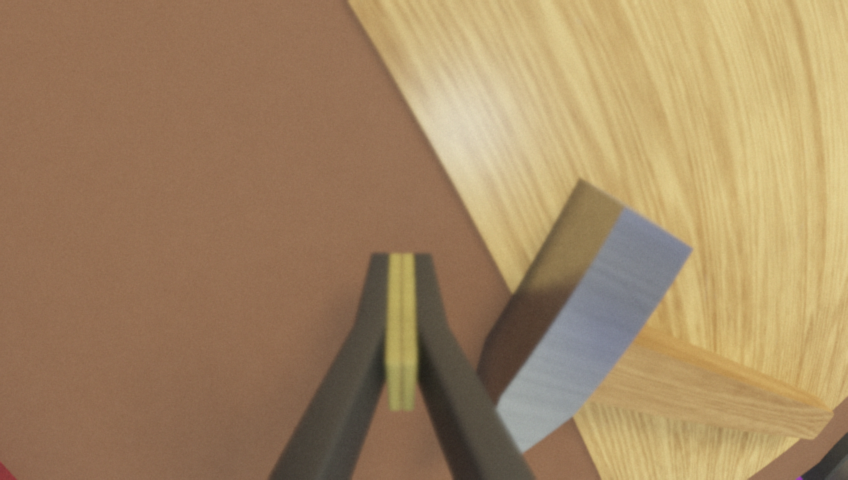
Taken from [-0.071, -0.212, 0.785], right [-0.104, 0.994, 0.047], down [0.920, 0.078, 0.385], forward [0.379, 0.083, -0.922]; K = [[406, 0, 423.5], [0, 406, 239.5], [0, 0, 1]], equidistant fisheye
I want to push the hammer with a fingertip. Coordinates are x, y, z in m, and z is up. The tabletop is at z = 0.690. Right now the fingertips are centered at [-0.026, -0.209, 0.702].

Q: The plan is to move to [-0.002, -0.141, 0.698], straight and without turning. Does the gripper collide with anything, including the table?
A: Yes

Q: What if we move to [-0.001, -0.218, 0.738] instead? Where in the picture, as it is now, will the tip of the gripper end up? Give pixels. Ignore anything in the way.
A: [348, 474]

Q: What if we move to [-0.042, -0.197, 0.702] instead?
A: [463, 222]

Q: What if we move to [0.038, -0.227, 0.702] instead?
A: [331, 450]
